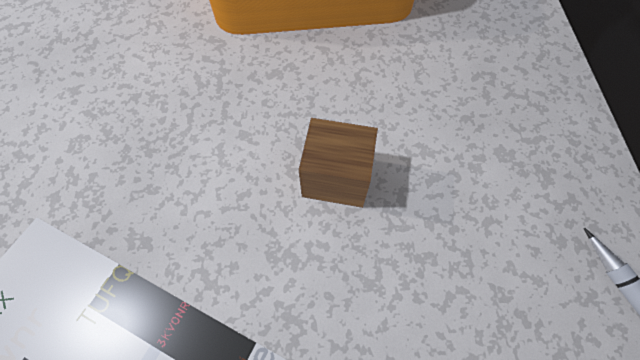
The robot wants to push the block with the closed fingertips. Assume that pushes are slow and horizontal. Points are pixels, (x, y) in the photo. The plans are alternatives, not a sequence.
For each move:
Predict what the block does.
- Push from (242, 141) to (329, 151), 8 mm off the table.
It slides, and turns clockwise by about 25° (seen from above).
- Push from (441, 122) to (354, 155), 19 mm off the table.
It slides, and turns counterclockwise by about 5° (seen from above).
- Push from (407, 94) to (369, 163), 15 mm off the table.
It slides, and turns clockwise by about 15° (seen from above).
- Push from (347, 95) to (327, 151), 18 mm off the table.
It slides, and turns counterclockwise by about 20° (seen from above).
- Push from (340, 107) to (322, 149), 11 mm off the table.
It slides, and turns counterclockwise by about 15° (seen from above).
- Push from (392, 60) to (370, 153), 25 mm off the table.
It slides, and turns clockwise by about 20° (seen from above).
